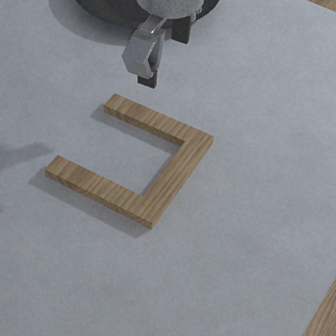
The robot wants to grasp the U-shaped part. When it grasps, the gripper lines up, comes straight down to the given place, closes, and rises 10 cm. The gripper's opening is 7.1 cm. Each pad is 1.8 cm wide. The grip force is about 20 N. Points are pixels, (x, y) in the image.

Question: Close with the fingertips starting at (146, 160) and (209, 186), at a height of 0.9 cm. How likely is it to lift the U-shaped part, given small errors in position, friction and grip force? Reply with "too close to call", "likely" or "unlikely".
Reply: too close to call
